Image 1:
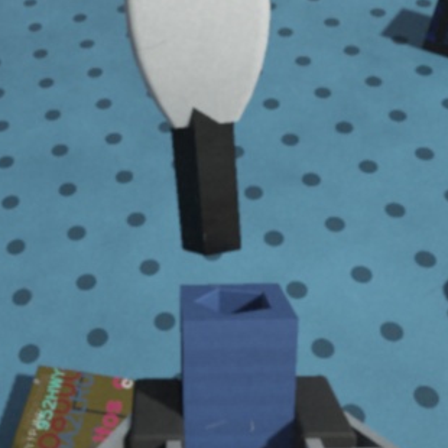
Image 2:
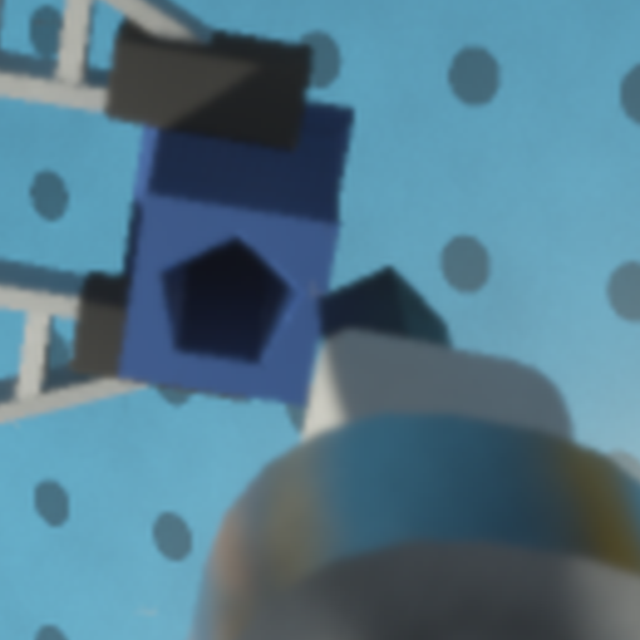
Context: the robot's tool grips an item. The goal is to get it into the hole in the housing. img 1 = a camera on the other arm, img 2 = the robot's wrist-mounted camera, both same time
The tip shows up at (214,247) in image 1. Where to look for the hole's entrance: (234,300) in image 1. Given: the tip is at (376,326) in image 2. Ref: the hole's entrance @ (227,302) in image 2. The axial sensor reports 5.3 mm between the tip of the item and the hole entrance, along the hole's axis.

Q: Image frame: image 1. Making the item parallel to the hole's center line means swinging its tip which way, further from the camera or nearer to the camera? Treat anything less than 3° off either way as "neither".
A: neither

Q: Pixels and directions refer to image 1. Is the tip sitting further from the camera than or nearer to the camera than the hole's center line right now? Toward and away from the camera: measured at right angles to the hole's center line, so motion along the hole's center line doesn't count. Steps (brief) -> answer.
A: Image 1: tip at (214,247), hole at (234,300)
Image 2: tip at (376,326), hole at (227,302)
Let g be the gap along the axis, d the offset away from image 1's camera, and s the offset to the right in image 1
s ≈ -3.4 mm
In image 1 it looks 9.0 mm out along the axis: 0.94 g + 0.35 d + 0.01 s = 9.0
In image 2 it looks 12.0 mm across the axis (right is positive): 0.98 d - 0.19 s = 12.0
Solving: g = 5.3 mm, d = 11.6 mm
Answer: Further

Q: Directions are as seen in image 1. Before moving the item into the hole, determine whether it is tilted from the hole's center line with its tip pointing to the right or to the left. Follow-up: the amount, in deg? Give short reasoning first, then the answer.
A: Tip at (214,247)
30 mm back along its center line: (199,65)
If it were straight, that would be at (215,64)
The difference has a component of 15.3 px to the left
At about 6.35 px/mm, that's 15.3 / 6.35 = 2.4 mm
Its rear end leans asin(2.4 / 30) = 5° that way, so its tip points to the right
Answer: Right, 5°

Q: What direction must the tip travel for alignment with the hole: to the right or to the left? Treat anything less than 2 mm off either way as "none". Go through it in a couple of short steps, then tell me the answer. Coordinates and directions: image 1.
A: Tip at (214,247), hole at (234,300)
Gap along the axis ≈ 5.3 mm
Pushed straight in, it lands at (213,277)
Its miss has a component of 20.7 px to the left
Scale that way ≈ 6.06 px/mm
Offset = 20.7 / 6.06 = 3.4 mm
Answer: Right
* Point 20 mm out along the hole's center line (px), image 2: (220,408)
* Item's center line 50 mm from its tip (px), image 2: (431,613)
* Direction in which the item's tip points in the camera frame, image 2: [-0.01, -0.36, 0.93]
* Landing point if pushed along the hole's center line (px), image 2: (373,300)
